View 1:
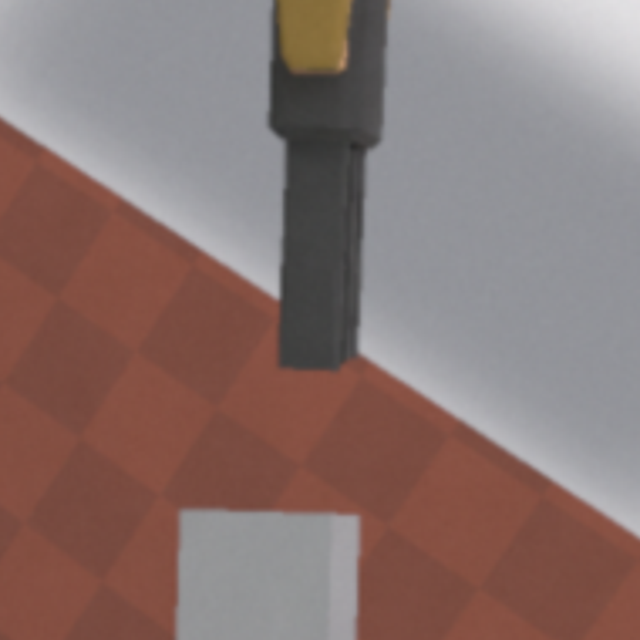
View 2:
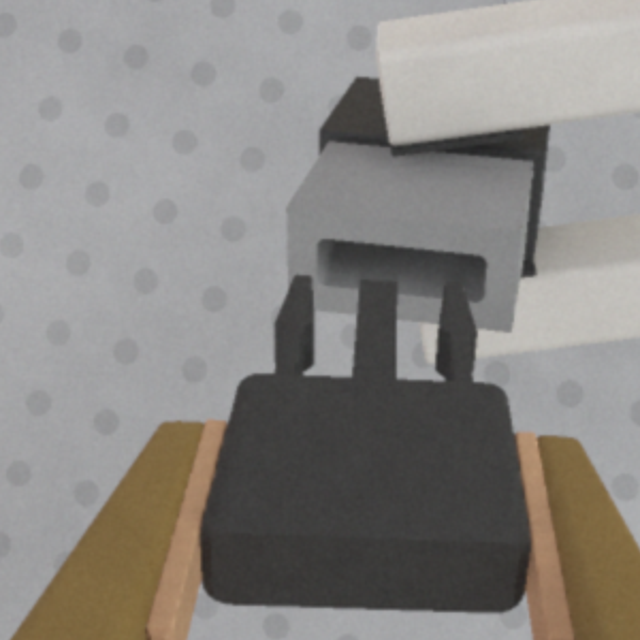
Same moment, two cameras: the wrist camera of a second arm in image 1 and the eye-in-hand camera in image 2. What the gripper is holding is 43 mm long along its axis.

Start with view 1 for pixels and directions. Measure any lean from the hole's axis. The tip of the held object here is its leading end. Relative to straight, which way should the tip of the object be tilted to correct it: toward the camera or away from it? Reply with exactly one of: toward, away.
toward
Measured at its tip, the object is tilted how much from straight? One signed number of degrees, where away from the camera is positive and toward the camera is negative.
+10°
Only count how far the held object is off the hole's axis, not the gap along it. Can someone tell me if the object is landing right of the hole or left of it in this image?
It's landing right of it.
